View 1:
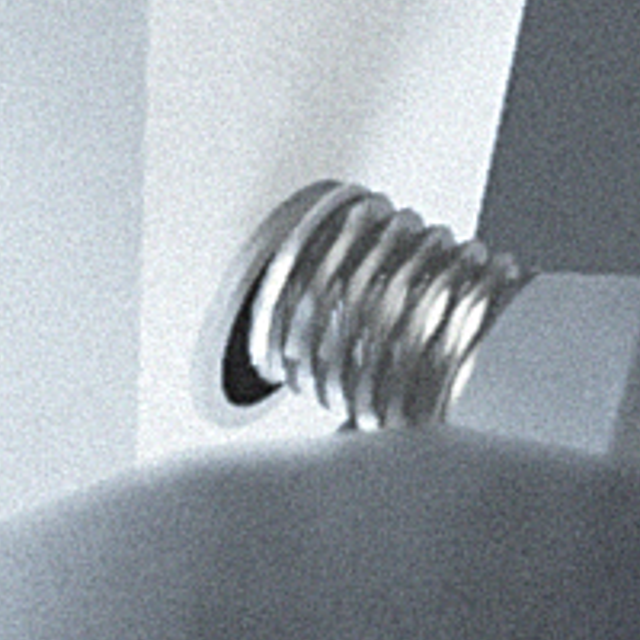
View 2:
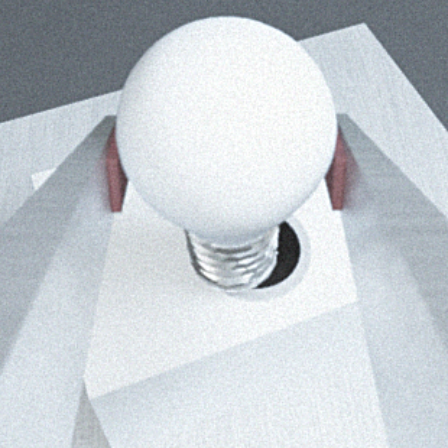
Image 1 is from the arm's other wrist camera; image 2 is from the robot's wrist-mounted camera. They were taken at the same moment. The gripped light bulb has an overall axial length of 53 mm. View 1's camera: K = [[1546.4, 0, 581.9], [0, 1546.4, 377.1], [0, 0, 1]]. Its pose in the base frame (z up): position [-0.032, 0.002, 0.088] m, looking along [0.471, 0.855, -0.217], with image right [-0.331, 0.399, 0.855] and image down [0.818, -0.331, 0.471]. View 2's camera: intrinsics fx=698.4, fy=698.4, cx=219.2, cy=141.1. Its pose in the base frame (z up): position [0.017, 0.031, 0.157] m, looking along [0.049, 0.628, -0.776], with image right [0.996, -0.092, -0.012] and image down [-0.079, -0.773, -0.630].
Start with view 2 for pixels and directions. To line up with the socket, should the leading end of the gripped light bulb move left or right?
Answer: Right

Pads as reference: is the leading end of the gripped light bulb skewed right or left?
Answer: Right

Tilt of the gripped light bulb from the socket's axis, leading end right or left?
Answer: Right

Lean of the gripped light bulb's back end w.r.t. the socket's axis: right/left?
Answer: Left

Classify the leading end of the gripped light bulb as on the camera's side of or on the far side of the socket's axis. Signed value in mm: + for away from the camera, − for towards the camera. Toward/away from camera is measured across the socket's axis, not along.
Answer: -2.6

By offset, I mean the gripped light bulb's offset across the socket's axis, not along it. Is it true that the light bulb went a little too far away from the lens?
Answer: No
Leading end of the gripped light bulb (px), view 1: (311, 278)
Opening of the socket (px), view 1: (291, 310)
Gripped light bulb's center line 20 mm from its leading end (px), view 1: (537, 395)
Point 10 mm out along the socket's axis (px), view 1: (395, 369)
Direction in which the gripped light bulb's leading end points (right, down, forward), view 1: [-0.87, -0.44, 0.22]
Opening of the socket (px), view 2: (255, 247)
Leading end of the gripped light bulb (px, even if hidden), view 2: (232, 253)
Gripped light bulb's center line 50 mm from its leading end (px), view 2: (222, 63)
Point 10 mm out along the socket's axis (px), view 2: (256, 219)
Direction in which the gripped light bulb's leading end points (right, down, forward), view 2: [0.04, 0.63, 0.77]
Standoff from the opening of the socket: 1.9 mm
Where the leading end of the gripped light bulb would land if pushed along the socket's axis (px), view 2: (232, 258)
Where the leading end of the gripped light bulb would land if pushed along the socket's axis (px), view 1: (291, 267)

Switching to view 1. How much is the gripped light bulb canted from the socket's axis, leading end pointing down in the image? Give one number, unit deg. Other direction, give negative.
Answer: 2

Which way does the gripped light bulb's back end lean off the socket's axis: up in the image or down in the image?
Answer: Up
